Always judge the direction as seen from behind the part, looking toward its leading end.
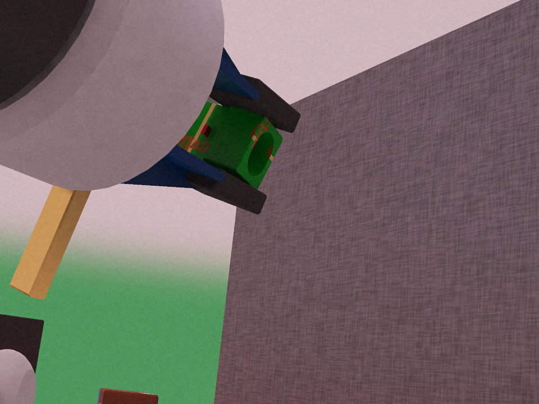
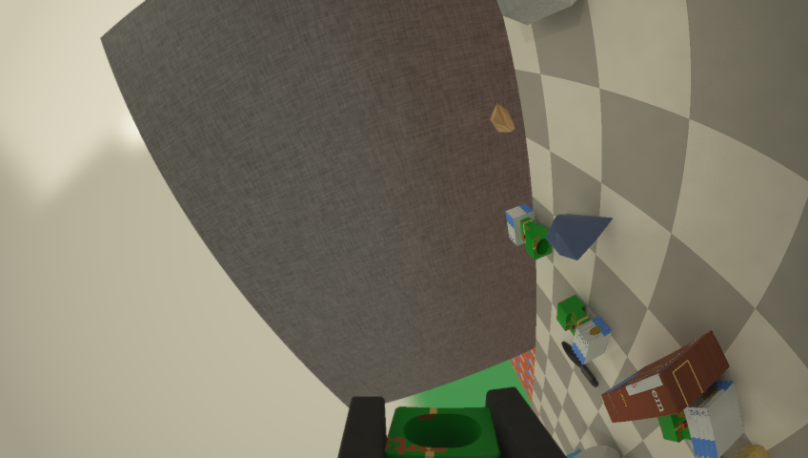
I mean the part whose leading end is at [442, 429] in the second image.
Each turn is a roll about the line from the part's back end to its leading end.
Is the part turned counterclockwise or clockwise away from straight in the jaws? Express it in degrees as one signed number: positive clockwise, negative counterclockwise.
-9

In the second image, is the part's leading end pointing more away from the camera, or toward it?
Toward

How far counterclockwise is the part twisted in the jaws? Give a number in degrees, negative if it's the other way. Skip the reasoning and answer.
9
